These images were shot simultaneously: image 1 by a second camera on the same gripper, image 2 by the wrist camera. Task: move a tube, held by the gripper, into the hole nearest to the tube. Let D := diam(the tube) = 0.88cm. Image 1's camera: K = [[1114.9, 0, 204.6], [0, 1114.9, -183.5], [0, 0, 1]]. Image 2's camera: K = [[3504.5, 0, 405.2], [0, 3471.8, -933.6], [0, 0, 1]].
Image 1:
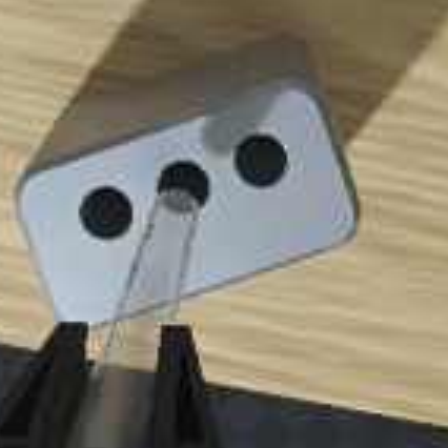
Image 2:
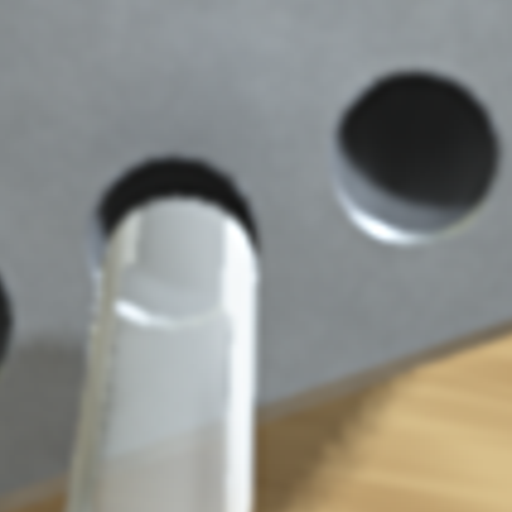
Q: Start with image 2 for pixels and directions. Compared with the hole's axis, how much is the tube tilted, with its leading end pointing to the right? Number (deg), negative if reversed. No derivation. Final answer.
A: -2
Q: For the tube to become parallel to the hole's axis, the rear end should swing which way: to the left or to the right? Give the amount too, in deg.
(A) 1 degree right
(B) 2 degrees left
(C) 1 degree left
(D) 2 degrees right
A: B
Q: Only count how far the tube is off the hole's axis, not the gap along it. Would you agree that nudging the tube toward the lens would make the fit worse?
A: Yes
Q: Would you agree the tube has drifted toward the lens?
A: Yes
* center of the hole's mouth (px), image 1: (183, 187)
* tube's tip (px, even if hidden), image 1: (175, 211)
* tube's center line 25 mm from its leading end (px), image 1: (160, 265)
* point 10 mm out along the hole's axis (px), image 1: (180, 205)
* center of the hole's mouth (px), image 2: (173, 239)
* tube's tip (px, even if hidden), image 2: (178, 269)
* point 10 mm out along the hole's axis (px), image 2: (161, 298)
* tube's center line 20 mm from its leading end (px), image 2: (167, 403)
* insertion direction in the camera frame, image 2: [0.00, 0.00, 1.00]
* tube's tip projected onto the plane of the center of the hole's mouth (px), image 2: (188, 217)
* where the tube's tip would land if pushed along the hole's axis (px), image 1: (178, 194)
